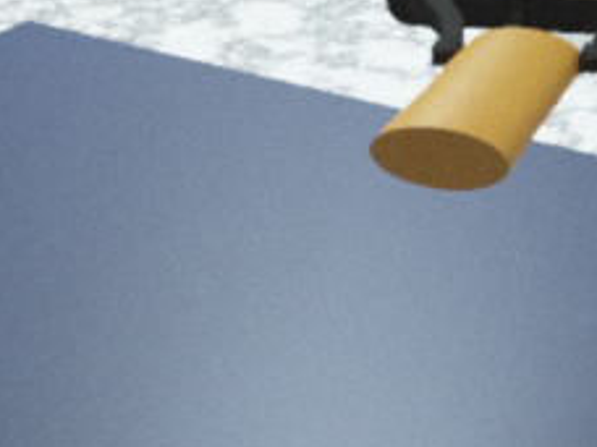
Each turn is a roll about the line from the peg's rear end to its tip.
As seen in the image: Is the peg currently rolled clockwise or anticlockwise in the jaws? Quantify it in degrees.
clockwise, 4 degrees
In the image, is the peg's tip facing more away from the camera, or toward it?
toward
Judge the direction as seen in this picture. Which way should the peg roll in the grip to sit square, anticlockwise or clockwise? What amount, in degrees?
anticlockwise, 4 degrees
